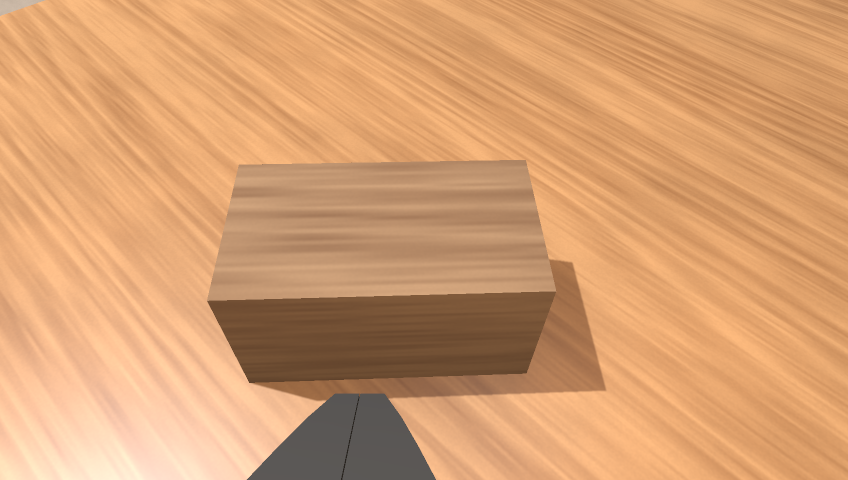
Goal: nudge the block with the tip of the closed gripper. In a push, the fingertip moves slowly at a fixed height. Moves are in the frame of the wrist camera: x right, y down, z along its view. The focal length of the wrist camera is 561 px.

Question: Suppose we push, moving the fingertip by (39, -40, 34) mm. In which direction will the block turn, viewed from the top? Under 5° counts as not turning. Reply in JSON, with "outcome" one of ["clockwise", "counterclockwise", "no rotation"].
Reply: {"outcome": "counterclockwise"}
